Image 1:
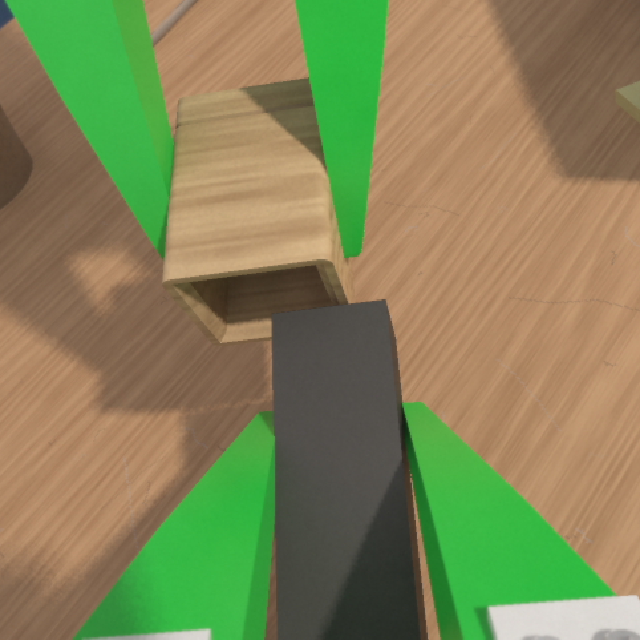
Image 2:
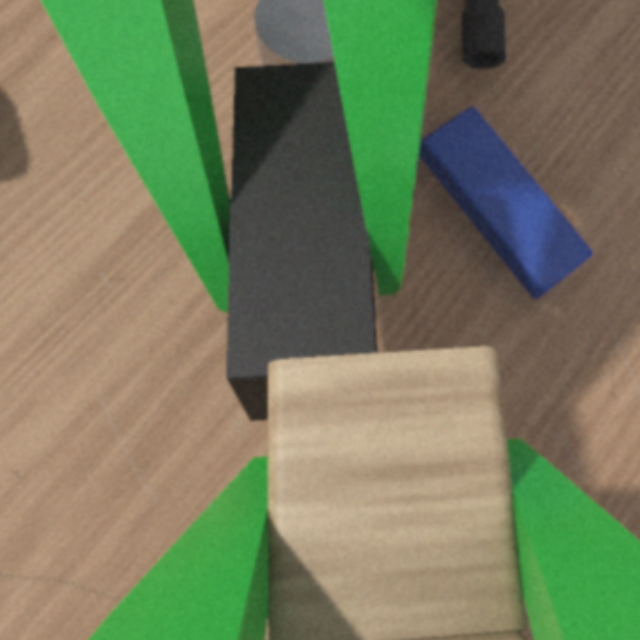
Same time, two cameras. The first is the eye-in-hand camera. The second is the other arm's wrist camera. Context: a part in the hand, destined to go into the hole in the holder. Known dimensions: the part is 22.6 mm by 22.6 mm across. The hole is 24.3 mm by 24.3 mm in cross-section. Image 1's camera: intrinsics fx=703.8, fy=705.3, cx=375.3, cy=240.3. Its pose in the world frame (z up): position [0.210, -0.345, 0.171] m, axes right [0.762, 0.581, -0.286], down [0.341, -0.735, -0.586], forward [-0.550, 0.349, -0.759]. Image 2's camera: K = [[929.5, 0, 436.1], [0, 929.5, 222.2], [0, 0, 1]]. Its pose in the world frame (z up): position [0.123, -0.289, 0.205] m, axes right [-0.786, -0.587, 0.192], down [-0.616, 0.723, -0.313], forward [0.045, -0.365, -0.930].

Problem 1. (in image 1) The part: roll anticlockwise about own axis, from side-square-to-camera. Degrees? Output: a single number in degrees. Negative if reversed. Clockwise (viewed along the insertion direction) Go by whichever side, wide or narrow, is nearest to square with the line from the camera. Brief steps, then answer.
Across its leading end, its midline runs from (284,333) to (391,320)
Square to the camera, that would run from (283,330) to (391,322)
So it's rolled about 8° anticlockwise
So: 8
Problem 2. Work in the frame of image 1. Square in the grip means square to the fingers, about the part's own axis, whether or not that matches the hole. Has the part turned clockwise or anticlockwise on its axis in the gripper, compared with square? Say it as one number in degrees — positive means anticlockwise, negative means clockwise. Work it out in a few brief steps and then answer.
Across its leading end, its midline runs from (284,333) to (391,320)
Square in the fingers, that would run from (283,330) to (391,323)
So it's rolled about 8° anticlockwise
So: 8
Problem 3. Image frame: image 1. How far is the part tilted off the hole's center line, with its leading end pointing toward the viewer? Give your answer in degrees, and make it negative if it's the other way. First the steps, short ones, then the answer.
If it were straight, the part would be seen about 66° from end-on
It's seen about 68° from end-on
Its back end leans 68 - 66 = 2° away from the viewer, so its leading end points toward the viewer
So: 2
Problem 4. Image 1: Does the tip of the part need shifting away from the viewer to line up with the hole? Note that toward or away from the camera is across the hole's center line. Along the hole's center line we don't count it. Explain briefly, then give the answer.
Image 1: leading end at (337,326), hole at (266,307)
Image 2: leading end at (308,396), hole at (384,385)
Let g be the gap along the axis, d the offset away from image 1's camera, and s the offset to the right in image 1
s ≈ 14.2 mm
In image 1 it looks 4.2 mm out along the axis: 0.9 g + 0.44 d - 0.02 s = 4.2
In image 2 it looks -1.0 mm out along the axis: 0.96 g - 0.27 d - 0.06 s = -1.0
Solving: g = 1.7 mm, d = 6.7 mm
So: no
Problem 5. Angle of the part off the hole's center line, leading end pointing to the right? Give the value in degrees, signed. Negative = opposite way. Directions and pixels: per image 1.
-1
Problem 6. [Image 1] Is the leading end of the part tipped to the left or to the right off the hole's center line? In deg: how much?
left, 1 degree
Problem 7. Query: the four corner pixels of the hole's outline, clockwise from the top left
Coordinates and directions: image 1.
(185,288), (314,270), (337,324), (226,338)
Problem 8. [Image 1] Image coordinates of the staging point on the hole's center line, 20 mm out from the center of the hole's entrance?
(266,405)
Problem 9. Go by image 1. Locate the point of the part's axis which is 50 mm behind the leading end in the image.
(354,594)
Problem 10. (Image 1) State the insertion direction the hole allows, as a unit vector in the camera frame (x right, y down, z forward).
[-0.08, -0.85, 0.51]
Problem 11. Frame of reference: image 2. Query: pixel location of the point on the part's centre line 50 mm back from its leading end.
(304,139)
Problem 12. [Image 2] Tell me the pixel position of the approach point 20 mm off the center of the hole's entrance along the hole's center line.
(378,265)
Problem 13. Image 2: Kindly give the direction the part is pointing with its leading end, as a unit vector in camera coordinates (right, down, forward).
[0.08, 0.88, -0.47]
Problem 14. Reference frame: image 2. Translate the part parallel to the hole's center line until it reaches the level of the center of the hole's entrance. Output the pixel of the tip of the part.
(309,406)
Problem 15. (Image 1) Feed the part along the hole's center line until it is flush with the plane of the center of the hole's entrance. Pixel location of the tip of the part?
(337,319)
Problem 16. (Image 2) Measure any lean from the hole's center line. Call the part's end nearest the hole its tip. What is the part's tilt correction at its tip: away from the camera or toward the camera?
The tip needs 3° away from the camera.
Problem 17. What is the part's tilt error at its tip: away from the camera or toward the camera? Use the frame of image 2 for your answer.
The tip is off by 3° toward the camera.
